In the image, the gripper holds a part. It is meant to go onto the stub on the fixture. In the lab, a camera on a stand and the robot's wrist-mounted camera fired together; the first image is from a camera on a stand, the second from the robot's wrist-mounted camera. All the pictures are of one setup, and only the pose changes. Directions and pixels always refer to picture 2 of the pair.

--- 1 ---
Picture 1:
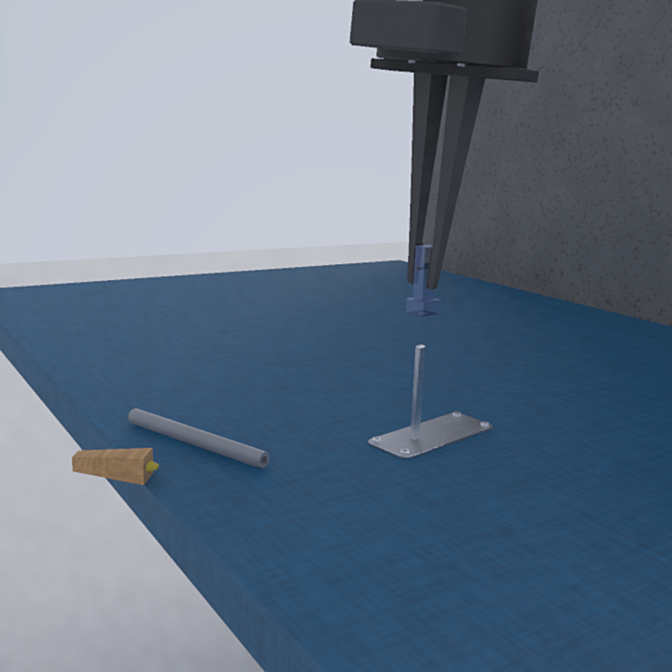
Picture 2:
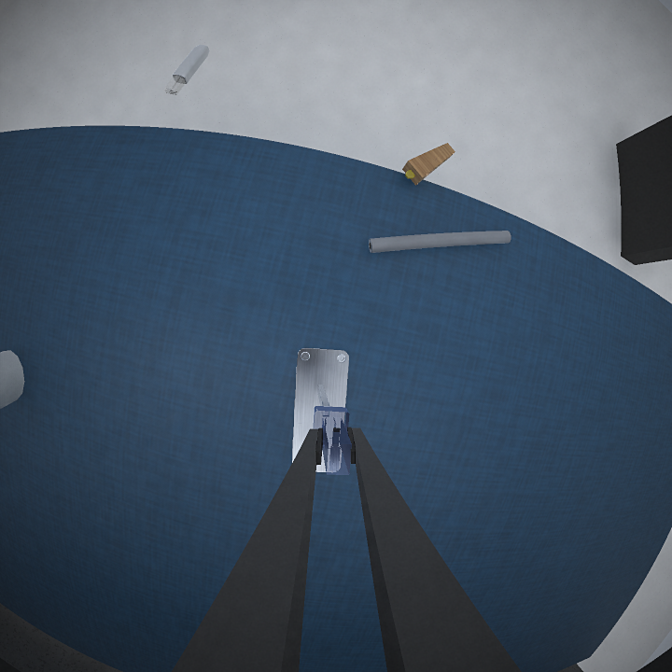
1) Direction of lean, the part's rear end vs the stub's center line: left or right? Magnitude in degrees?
0.0°
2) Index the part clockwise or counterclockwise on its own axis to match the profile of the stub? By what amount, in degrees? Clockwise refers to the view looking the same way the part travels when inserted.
0.0°
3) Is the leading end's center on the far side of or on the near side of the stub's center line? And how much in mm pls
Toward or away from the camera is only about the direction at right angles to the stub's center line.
0 mm
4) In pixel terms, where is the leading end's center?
(329, 423)
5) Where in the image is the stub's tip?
(326, 411)
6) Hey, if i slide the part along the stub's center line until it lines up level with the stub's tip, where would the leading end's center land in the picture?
(326, 412)
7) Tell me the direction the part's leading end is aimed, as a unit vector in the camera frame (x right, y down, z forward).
[-0.11, -0.03, 0.99]
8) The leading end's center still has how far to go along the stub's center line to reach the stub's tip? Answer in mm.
21 mm

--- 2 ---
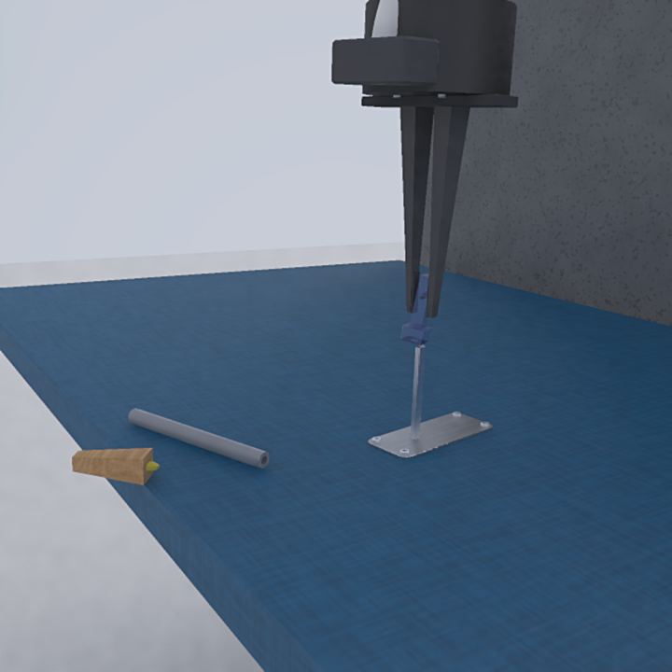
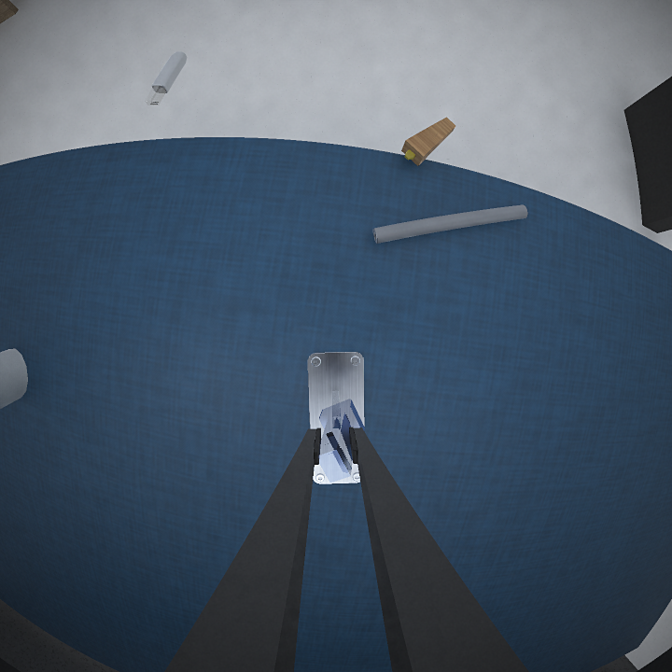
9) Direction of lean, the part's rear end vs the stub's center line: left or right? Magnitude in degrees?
Left, 6.9°
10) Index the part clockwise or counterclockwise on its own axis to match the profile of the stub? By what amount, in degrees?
Clockwise, 23.3°
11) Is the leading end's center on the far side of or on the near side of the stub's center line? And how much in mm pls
Near side, 2 mm
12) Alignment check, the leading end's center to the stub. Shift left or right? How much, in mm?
Left, 3 mm
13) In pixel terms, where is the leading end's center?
(343, 419)
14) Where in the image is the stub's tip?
(336, 423)
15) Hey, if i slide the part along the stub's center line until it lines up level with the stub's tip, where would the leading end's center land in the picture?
(343, 417)
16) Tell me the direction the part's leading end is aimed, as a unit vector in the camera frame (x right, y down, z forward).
[0.09, -0.14, 0.99]
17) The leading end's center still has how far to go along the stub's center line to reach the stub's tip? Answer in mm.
3 mm

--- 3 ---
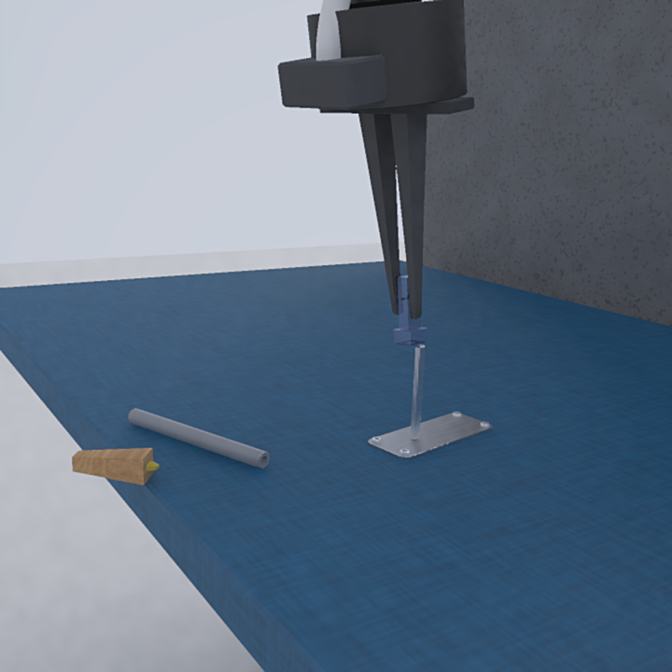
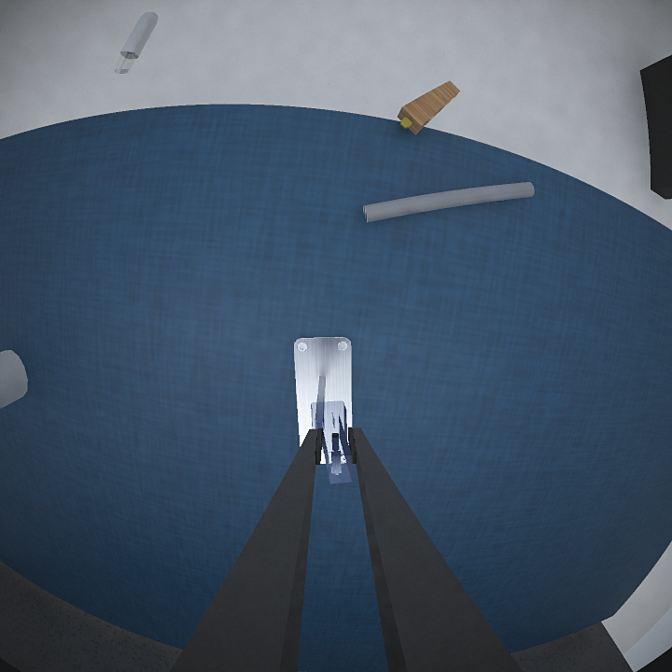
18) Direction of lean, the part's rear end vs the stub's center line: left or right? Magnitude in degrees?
Right, 6.3°
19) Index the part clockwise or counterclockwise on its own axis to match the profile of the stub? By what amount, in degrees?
0.0°
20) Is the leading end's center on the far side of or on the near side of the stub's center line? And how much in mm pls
Near side, 5 mm
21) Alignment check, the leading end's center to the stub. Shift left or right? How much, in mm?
Left, 4 mm
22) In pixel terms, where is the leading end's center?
(327, 417)
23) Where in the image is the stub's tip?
(319, 426)
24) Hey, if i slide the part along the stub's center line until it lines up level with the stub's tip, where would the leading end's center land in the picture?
(327, 416)
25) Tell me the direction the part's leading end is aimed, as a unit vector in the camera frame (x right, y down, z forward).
[-0.14, -0.19, 0.97]
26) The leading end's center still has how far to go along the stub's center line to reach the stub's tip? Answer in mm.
1 mm

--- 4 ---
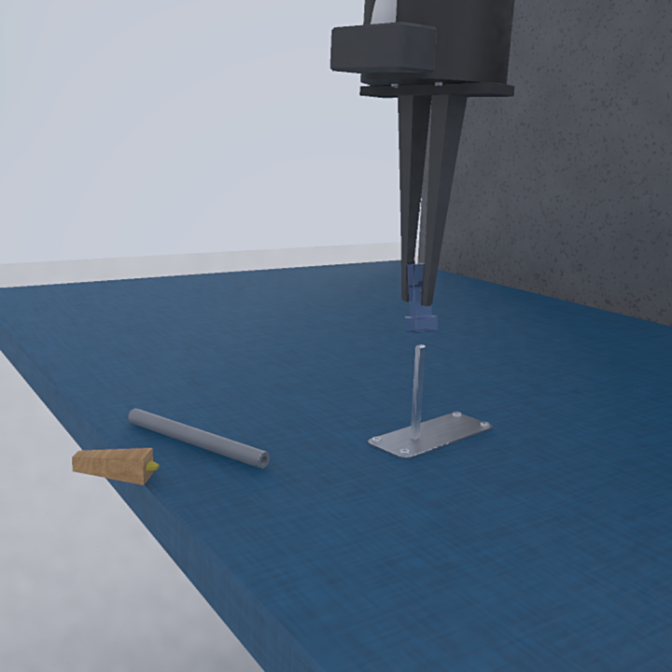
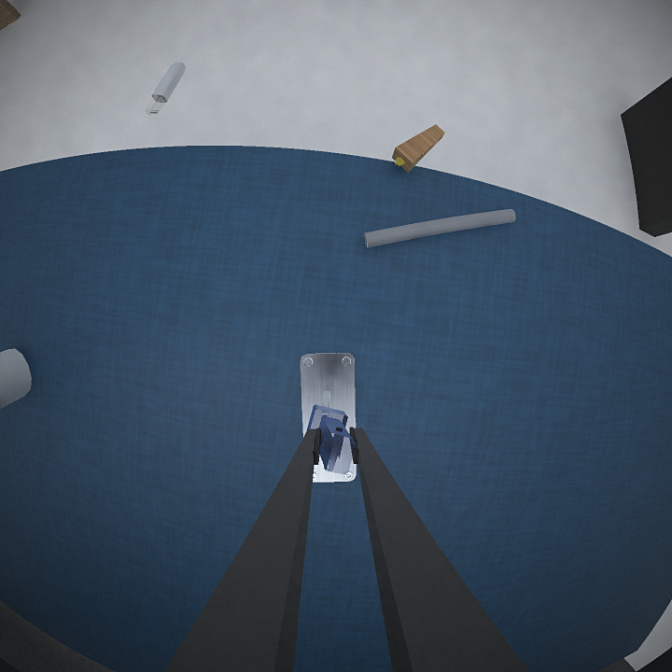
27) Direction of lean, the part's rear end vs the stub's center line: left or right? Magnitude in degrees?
Right, 8.7°
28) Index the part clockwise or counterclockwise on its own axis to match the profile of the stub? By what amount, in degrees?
Counterclockwise, 16.9°
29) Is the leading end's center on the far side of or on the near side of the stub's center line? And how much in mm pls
0 mm
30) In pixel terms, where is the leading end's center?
(324, 424)
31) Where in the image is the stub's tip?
(325, 419)
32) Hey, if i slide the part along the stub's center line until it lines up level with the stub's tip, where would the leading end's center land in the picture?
(325, 419)
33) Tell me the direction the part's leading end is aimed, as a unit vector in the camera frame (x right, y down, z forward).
[-0.17, 0.00, 0.98]
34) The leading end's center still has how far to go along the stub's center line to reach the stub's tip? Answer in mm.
9 mm
